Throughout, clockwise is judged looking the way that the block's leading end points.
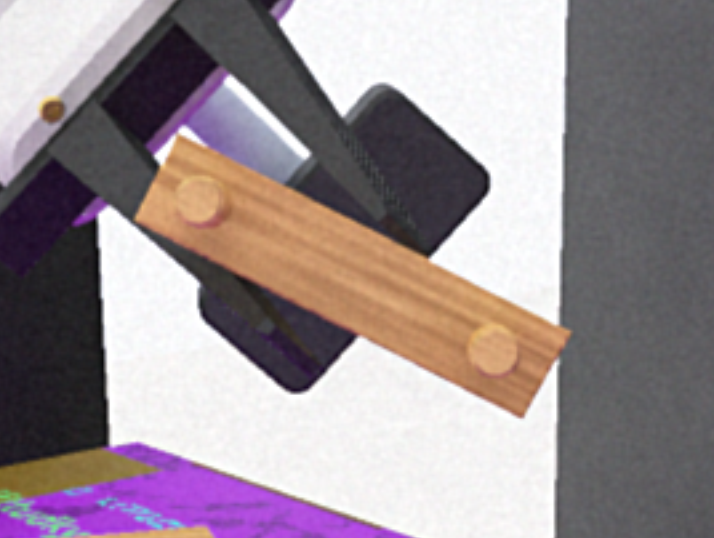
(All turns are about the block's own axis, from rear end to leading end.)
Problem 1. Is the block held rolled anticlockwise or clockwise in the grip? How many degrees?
17° clockwise
